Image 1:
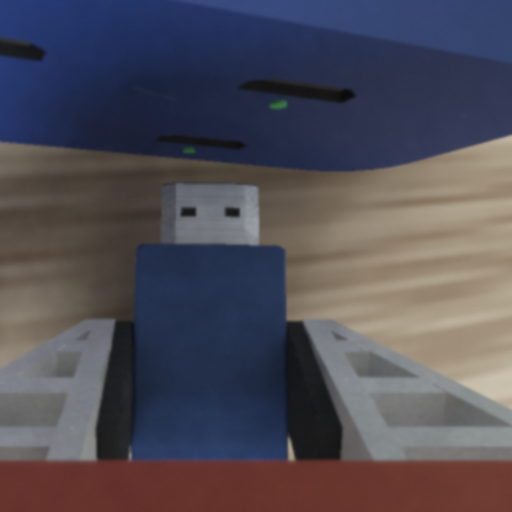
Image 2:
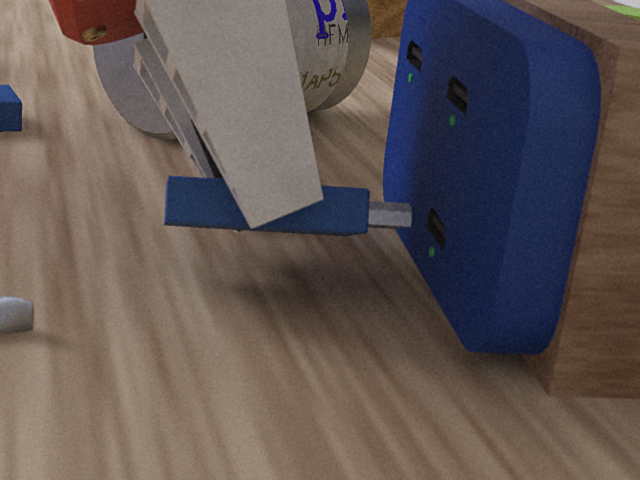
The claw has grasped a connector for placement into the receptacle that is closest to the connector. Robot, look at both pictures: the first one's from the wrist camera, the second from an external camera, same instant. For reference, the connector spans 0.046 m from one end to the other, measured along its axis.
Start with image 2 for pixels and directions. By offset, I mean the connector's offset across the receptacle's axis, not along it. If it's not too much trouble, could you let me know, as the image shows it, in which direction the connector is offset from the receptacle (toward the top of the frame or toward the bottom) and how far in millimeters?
Toward the top of the frame, 1.8 mm
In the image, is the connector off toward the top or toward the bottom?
Top
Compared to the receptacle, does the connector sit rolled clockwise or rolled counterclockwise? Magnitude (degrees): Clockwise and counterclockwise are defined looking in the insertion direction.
22° counterclockwise
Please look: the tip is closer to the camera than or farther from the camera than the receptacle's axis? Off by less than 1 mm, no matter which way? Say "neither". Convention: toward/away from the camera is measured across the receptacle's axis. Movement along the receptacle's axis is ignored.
neither
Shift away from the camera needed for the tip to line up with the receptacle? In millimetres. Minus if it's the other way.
0.8
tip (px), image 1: [209, 185]
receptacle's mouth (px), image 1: [203, 141]
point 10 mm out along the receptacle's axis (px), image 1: [203, 207]
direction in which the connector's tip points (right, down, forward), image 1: [0.01, -0.98, 0.19]
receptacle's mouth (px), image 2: [436, 227]
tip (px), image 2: [404, 216]
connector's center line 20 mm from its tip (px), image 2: [302, 210]
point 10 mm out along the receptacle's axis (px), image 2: [387, 224]
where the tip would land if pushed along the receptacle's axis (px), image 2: [438, 218]
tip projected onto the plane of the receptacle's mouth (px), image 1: [209, 139]
